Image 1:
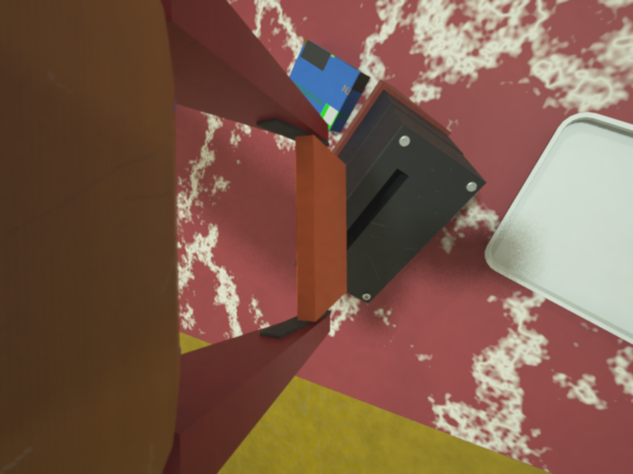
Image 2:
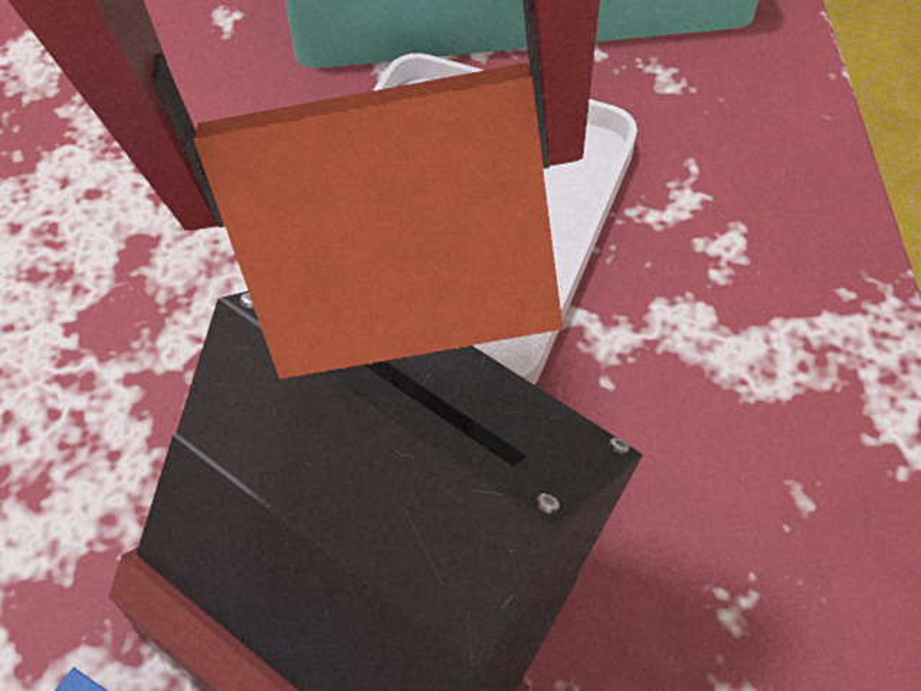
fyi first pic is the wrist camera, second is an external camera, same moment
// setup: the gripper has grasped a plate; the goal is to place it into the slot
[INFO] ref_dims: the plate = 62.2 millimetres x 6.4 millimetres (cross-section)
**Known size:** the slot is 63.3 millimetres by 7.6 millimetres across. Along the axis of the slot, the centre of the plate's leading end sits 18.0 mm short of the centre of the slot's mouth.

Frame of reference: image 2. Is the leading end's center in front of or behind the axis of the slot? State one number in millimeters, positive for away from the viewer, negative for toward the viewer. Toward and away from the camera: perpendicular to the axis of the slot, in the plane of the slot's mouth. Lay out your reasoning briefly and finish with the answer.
Image 2: leading end at x=420, y=345, slot at x=412, y=388
Image 1: leading end at x=339, y=228, slot at x=365, y=218
Let g be the gap along the axis, d the offset away from image 2's camera, and s the offset to the right in image 2
s ≈ -2.0 mm
In image 2 it looks 9.3 mm out along the axis: 0.88 g + 0.47 d = 9.3
In image 1 it looks -12.9 mm across the axis (right is positive): 0.95 d - 0.33 s = -12.9
Solving: g = 18.2 mm, d = -14.3 mm
Answer: -14.3

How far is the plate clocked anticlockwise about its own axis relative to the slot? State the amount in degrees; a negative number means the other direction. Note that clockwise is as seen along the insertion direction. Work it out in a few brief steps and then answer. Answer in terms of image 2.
Across its leading end, its midline runs from x=280, y=369 to x=561, y=321
Matched to the slot, that would run from x=312, y=312 to x=543, y=383
So it's rolled about 38° anticlockwise
Answer: 38

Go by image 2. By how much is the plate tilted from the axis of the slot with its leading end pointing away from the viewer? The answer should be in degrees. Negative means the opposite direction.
19

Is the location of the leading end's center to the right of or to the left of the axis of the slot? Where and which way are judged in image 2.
left

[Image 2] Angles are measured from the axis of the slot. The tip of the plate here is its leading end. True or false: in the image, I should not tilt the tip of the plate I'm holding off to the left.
False

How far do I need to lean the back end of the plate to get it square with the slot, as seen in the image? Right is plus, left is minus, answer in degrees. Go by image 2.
27°
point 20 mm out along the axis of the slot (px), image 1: x=367, y=238
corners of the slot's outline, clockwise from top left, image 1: x=397, y=168, x=409, y=176, x=338, y=261, x=327, y=255
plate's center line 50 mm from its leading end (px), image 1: x=312, y=228
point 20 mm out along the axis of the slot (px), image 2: x=441, y=317
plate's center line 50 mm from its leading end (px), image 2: x=371, y=142
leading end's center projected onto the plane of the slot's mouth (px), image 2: x=392, y=412
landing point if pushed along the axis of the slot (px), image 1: x=339, y=211

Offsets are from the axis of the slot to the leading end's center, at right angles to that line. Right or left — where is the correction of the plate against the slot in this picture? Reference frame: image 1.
Right

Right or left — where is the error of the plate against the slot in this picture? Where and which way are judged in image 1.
Left

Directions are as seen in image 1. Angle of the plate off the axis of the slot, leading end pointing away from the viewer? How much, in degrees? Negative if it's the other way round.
32
